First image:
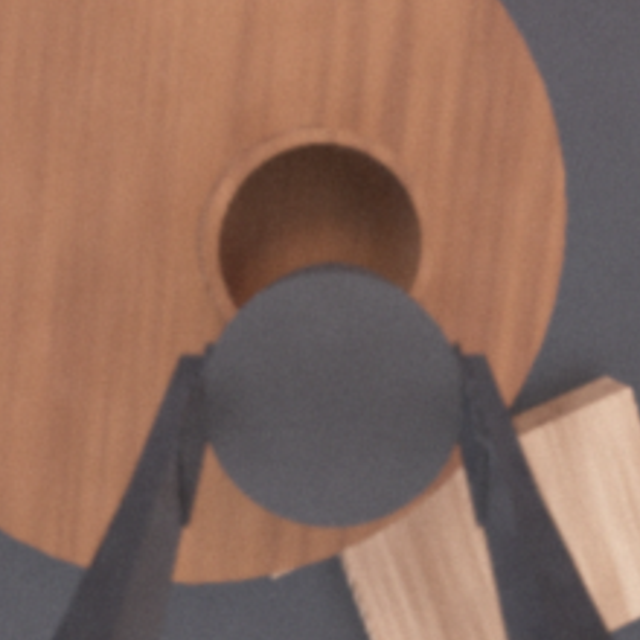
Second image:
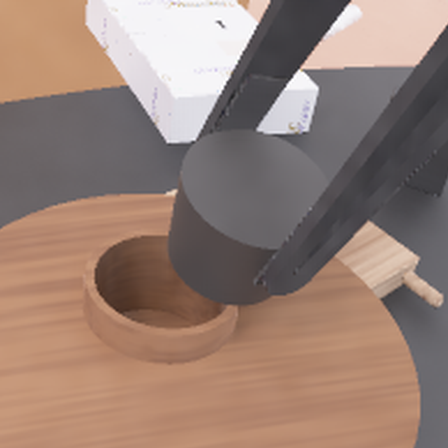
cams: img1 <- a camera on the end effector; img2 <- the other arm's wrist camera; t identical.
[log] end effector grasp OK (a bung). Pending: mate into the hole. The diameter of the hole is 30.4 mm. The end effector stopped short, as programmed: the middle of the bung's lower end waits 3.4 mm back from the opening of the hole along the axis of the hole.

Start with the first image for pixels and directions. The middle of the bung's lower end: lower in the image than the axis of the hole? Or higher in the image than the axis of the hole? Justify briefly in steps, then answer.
Leading end at (332, 356), hole at (322, 247)
Gap along the axis ≈ 3.4 mm
Pushed straight in, it lands at (327, 350)
Its miss has a component of 103.6 px down in the image
Scale that way ≈ 6.78 px/mm
Offset = 103.6 / 6.78 = 15.3 mm
=> Lower
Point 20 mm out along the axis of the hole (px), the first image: (358, 267)
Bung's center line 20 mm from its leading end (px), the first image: (332, 393)
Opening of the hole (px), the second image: (164, 279)
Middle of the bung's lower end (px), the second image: (228, 254)
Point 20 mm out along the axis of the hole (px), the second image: (175, 207)
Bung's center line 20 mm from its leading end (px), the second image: (253, 198)
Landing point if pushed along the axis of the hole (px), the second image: (225, 265)
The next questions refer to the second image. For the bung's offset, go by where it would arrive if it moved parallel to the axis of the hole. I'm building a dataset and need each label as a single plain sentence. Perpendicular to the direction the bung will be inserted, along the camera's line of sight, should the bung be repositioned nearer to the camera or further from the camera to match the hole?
It should be repositioned nearer to the camera.
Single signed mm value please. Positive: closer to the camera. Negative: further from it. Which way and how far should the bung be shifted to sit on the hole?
8.6
